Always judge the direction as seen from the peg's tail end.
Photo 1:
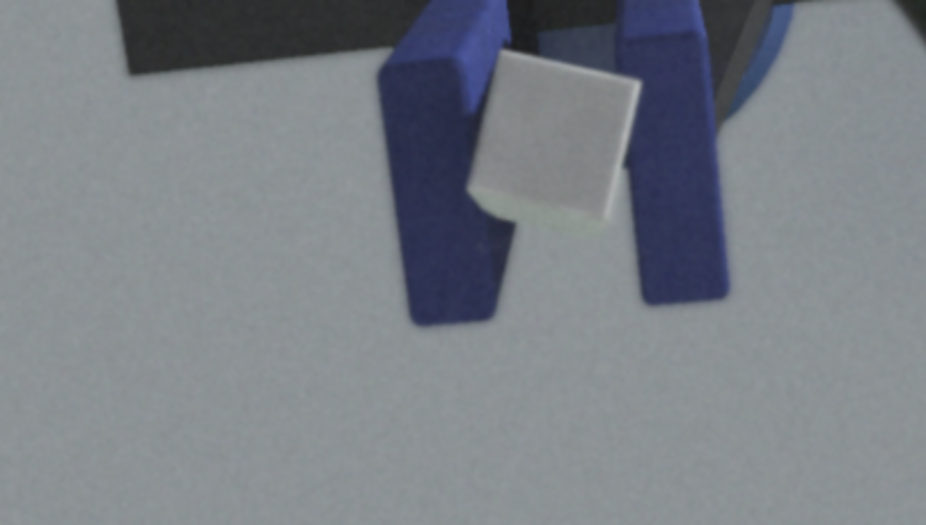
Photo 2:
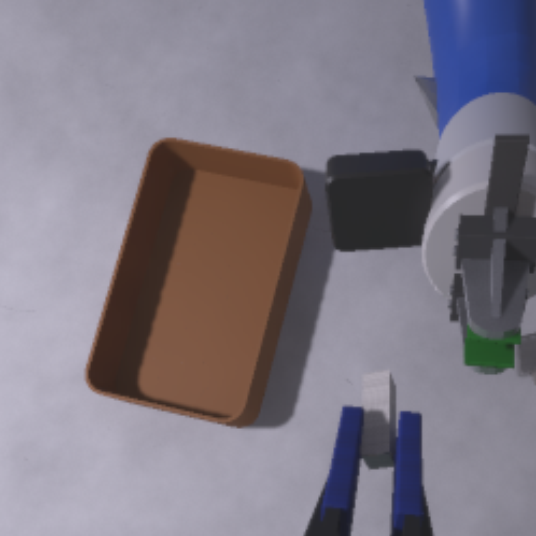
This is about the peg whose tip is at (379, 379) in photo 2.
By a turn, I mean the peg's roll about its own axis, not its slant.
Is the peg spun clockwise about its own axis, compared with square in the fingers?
No
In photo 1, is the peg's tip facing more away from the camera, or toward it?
Toward
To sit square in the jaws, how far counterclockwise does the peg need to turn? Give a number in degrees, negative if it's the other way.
-18.6
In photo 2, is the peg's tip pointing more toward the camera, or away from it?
Away
